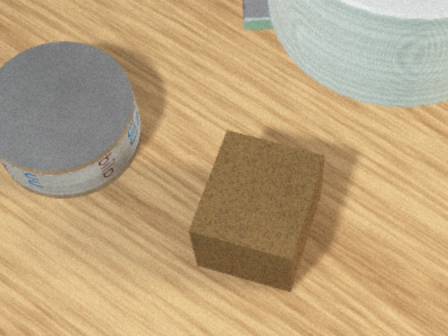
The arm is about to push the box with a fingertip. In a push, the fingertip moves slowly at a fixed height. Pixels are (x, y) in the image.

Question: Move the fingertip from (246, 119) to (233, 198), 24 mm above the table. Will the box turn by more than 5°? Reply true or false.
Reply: true
